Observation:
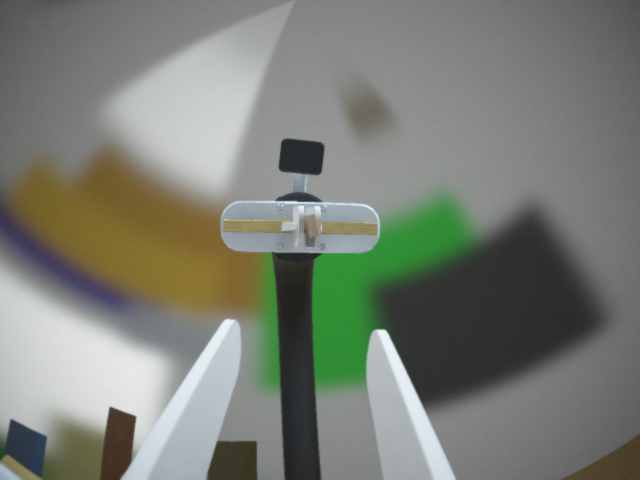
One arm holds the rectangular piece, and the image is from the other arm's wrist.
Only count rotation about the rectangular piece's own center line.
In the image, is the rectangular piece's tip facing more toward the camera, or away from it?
toward
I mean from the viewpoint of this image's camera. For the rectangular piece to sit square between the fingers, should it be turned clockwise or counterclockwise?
clockwise
